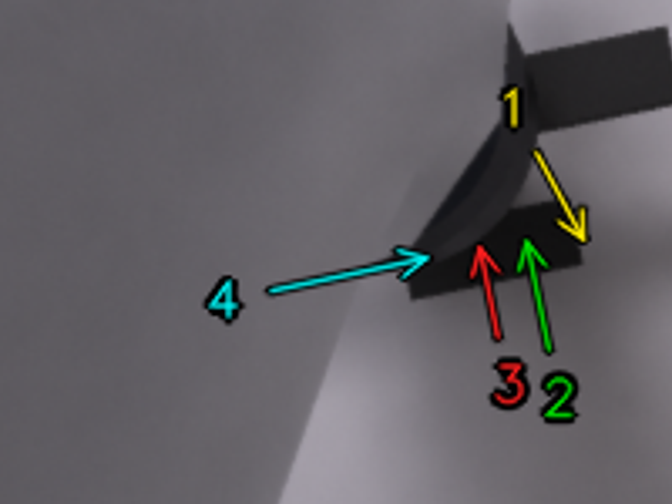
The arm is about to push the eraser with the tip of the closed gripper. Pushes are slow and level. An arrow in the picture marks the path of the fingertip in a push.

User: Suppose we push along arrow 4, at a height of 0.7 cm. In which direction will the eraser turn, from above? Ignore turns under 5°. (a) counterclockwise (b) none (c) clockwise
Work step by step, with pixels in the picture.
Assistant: The push goes from [270, 290] to [426, 258].
In the picture, it goes mostly right.
The center of mass is at [492, 249].
The push's line passes through the center of mass.
Pushing right, through the center of mass, slides it with almost no turn.
Answer: b
